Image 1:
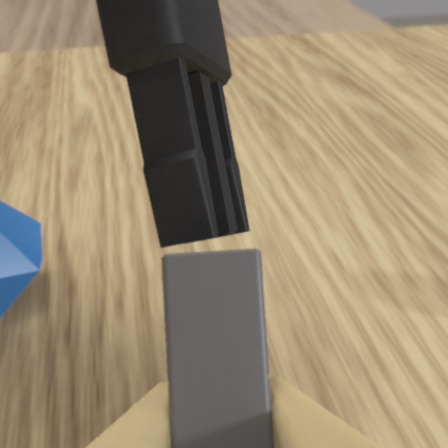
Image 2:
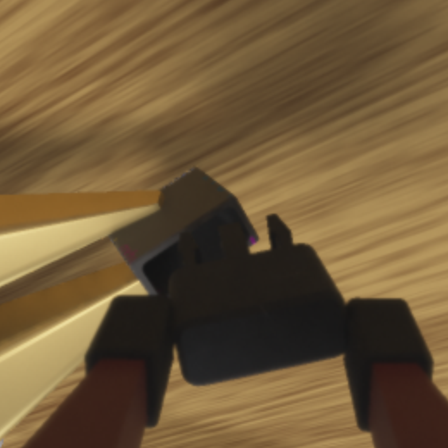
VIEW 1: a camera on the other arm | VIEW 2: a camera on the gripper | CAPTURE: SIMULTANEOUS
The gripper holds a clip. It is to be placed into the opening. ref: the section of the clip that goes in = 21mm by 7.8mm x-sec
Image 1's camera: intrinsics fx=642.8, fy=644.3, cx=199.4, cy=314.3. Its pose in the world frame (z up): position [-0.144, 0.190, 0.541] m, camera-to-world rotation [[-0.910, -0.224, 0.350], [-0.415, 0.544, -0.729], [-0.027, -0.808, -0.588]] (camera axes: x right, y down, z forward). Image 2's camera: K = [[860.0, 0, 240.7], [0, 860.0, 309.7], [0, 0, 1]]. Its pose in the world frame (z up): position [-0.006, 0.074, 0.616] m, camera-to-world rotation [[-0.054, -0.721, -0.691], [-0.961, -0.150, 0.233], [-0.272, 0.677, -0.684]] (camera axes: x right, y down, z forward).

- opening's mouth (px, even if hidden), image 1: [211, 268]
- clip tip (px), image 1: [208, 239]
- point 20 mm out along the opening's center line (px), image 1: [203, 123]
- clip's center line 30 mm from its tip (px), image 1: [167, 25]
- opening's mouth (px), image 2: [196, 252]
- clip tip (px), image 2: [231, 242]
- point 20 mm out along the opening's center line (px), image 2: [230, 288]
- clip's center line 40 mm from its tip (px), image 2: [258, 323]
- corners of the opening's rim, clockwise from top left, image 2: [138, 266], [232, 203], [252, 238], [161, 300]
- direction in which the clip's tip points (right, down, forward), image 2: [-0.11, -0.38, 0.92]
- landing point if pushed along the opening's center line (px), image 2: [222, 234]
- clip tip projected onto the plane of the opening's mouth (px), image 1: [211, 275]
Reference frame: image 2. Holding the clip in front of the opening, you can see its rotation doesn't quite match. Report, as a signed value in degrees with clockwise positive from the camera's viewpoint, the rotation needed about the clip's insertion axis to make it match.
-19 degrees
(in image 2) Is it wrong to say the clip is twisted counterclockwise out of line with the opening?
Yes
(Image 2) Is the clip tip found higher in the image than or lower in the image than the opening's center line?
higher
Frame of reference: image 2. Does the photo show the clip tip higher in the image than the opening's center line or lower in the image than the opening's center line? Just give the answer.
higher
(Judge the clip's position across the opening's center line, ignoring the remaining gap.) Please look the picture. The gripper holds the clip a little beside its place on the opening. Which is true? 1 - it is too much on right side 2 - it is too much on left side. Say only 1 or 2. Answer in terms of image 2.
1
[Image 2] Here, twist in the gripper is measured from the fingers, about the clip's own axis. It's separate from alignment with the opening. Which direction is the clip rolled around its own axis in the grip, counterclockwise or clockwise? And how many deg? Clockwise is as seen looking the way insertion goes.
counterclockwise, 11°
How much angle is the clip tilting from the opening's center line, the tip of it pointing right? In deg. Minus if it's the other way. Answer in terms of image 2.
14
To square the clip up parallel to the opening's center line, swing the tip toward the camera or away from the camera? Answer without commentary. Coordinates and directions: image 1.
toward
